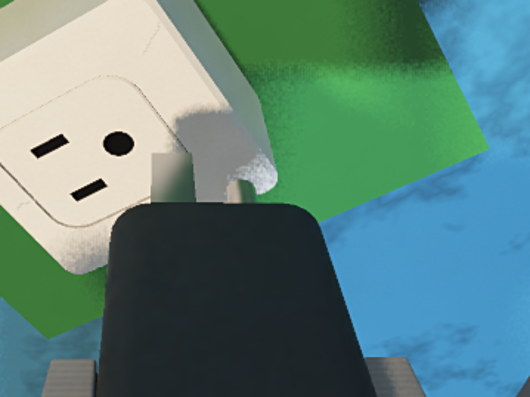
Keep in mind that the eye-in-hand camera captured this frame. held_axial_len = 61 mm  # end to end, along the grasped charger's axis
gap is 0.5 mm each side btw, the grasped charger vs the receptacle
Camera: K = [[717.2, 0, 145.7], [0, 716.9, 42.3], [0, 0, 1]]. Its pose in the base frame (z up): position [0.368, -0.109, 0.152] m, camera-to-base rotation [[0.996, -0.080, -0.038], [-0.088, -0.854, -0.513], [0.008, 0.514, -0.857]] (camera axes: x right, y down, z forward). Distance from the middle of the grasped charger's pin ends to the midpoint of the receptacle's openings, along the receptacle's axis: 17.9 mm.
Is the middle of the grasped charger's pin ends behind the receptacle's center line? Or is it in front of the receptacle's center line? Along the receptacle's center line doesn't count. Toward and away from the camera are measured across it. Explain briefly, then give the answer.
Leading end at (203, 189), receptacle at (92, 157)
Gap along the axis ≈ 17.9 mm
Pushed straight in, it lands at (195, 121)
Its miss has a component of 34.9 px toward the viewer
Scale that way ≈ 4.3 px/mm
Offset = 34.9 / 4.3 = 8.1 mm
=> in front

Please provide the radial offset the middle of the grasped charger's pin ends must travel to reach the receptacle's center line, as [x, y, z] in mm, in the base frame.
[-19.6, -6.5, 0.0]

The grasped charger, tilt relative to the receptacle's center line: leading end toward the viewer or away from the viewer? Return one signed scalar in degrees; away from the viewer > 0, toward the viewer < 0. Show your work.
If it were straight, the grasped charger would be seen about 43° from end-on
It's seen about 35° from end-on
Its rear end leans 43 - 35 = 8° toward the viewer, so its leading end points away from the viewer
=> 8

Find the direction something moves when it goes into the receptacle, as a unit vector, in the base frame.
[0.00, 0.00, -1.00]

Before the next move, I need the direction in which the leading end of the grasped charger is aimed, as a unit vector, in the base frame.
[0.01, -0.13, -0.99]

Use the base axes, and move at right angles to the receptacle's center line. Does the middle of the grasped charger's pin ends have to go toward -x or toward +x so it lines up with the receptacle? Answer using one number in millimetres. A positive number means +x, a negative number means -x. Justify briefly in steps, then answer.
Move to the right ≈ -19.0 mm, along [1.00, -0.08, 0.00]
Move away from the viewer ≈ 8.1 mm, along [-0.08, -1.00, 0.00]
x: -19.0 × 1.0 + 8.1 × -0.08 = -19.6 mm
=> -19.6

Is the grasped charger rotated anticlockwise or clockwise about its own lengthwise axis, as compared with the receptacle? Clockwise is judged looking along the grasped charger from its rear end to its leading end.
clockwise

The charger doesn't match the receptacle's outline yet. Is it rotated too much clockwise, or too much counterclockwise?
It's rotated too much clockwise.

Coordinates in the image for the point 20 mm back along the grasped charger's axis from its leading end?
(212, 277)

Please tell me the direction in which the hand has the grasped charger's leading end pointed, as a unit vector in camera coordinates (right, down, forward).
[0.01, -0.40, 0.92]

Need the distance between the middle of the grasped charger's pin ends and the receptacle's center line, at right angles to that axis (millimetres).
20.7
